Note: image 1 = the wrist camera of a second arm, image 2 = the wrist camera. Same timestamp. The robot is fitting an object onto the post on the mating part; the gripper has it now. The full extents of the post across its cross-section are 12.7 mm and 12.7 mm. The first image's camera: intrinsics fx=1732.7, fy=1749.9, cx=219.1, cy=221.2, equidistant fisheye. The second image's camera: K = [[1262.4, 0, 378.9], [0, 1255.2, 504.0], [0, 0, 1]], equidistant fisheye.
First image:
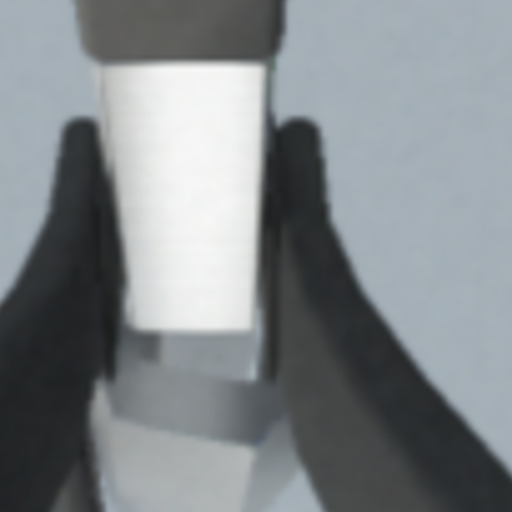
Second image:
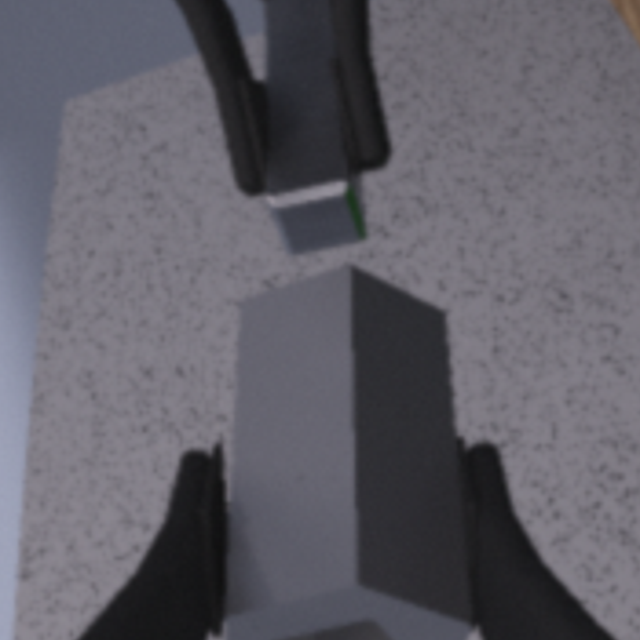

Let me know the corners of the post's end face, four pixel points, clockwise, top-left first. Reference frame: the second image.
[274, 207], [345, 191], [361, 242], [293, 256]
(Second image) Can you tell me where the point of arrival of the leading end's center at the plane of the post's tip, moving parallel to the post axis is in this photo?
[330, 236]
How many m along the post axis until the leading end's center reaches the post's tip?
0.0216 m
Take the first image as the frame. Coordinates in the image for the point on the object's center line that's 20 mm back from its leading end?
[201, 373]
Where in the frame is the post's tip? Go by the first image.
[193, 270]
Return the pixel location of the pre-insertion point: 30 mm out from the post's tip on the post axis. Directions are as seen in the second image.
[328, 378]
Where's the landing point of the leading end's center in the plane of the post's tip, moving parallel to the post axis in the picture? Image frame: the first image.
[205, 243]
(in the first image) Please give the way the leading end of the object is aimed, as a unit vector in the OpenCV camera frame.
[0.04, -0.39, -0.92]
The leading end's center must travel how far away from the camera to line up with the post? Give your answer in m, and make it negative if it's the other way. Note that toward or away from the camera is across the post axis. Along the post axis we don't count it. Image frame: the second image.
-0.0025
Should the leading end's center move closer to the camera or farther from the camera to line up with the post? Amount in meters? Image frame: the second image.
0.0025 m closer
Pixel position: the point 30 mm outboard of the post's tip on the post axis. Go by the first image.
[197, 364]
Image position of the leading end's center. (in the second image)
[338, 343]
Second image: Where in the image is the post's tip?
[318, 225]
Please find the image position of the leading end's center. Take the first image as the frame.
[207, 316]
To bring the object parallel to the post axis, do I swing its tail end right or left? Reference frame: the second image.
Right
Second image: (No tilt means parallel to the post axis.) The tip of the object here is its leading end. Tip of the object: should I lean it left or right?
Left.
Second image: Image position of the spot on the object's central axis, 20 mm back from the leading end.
[339, 458]
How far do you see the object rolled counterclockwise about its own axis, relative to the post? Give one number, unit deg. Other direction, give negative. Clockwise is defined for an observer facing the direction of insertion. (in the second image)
+10.9
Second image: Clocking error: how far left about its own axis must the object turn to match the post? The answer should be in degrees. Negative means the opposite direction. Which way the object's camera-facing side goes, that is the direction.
-10.9
